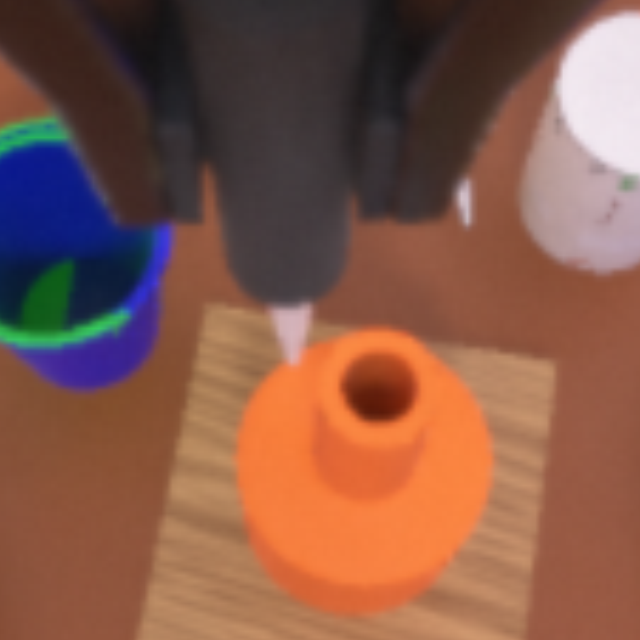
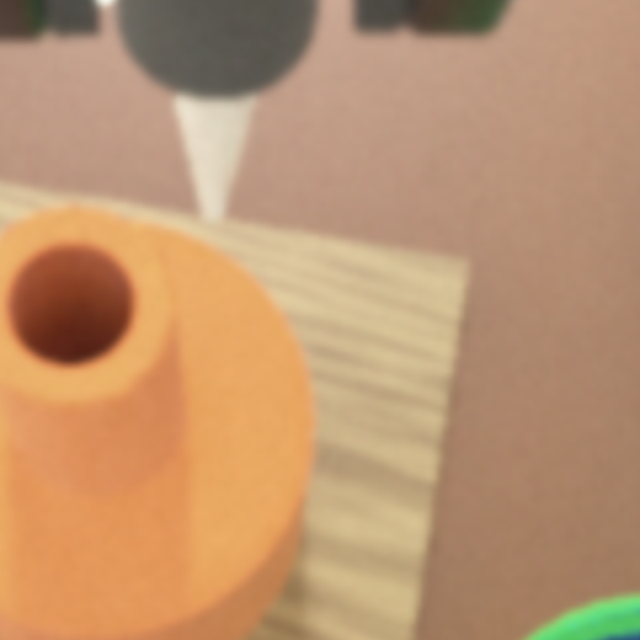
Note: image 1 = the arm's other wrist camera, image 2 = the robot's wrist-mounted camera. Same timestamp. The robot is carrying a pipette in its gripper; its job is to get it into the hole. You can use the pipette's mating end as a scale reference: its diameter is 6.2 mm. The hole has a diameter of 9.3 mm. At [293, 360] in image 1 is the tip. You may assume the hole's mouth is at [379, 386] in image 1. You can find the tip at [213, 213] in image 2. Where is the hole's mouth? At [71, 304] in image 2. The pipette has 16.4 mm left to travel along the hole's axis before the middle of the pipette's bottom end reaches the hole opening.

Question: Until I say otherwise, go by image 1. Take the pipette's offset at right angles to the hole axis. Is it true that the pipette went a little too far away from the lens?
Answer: No

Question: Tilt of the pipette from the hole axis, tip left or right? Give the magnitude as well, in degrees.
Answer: 1 degree right
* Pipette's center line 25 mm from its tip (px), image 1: [289, 284]
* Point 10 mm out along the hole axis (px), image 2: [61, 264]
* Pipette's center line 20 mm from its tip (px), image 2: [215, 103]
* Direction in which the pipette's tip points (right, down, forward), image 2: [-0.03, 0.35, 0.94]
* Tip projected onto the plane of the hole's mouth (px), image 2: [215, 282]
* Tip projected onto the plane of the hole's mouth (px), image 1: [293, 399]
